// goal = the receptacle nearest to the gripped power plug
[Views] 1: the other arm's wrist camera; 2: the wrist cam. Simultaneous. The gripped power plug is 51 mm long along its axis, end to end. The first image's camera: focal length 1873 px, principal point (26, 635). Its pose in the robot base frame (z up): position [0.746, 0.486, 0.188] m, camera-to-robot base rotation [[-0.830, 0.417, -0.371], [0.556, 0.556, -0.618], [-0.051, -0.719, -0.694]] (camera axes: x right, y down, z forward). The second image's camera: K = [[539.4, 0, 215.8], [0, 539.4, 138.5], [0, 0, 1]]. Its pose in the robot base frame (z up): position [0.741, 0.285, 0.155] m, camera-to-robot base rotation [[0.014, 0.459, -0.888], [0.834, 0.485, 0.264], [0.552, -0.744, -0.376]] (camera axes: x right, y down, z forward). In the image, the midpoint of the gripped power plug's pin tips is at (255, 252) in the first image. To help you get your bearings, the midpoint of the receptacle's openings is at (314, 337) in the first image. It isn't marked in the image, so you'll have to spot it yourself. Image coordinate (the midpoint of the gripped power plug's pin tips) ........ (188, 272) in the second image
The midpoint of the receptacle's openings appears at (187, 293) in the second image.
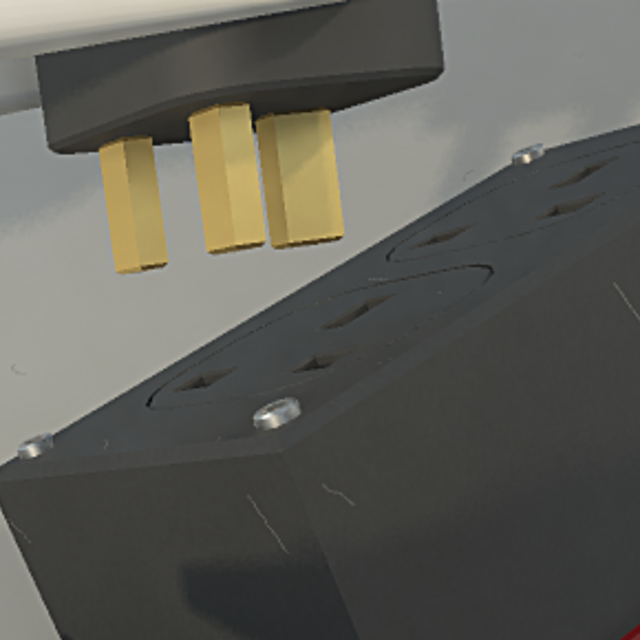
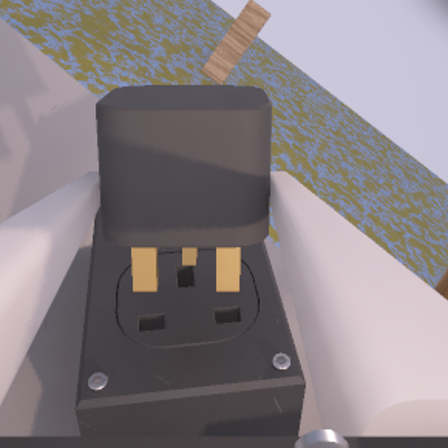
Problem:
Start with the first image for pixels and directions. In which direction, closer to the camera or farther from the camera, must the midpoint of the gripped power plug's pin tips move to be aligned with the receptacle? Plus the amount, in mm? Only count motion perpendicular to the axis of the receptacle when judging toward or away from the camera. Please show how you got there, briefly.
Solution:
The first image: leading end at (255, 252), receptacle at (314, 337)
The second image: leading end at (188, 272), receptacle at (187, 293)
Let g be the gap along the axis, d the offset away from the first image's camera, and s the offset to the right in the first image
s ≈ -2.6 mm
In the first image it looks 12.0 mm out along the axis: 0.98 g + 0.19 d = 12.0
In the second image it looks 0.6 mm across the axis (right is positive): -0.81 d + 0.59 s = 0.6
Solving: g = 12.8 mm, d = -2.6 mm
=> farther, 2.6 mm
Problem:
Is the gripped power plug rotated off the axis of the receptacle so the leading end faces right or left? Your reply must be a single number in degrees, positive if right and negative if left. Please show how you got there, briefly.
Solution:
Leading end at (255, 252)
20 mm back along its center line: (233, 80)
If it were straight, that would be at (191, 92)
The difference has a component of 44.1 px right
At about 8.73 px/mm, that's 44.1 / 8.73 = 5.1 mm
Its rear end leans asin(5.1 / 20) = 15° that way, so its leading end points left
=> -15
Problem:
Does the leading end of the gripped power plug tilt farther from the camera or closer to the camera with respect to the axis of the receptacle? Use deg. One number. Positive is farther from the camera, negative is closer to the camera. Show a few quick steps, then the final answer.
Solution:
If it were straight, the gripped power plug would be seen about 82° from end-on
It's seen about 92° from end-on
Its rear end leans 92 - 82 = 10° farther from the camera, so its leading end points closer to the camera
=> -10
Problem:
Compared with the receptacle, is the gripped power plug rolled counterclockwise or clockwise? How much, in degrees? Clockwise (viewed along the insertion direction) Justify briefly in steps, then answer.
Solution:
Across its leading end, its midline runs from (172, 263) to (335, 241)
Matched to the receptacle, that would run from (179, 262) to (328, 242)
So it's rolled about 7° clockwise
=> clockwise, 7°
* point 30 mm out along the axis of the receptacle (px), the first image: (220, 104)
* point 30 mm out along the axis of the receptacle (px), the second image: (184, 217)
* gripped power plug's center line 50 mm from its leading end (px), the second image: (186, 99)
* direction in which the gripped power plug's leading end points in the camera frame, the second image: [0.00, 0.97, 0.24]
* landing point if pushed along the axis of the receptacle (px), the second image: (189, 302)
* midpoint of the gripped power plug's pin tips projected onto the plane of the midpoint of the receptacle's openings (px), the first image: (295, 349)
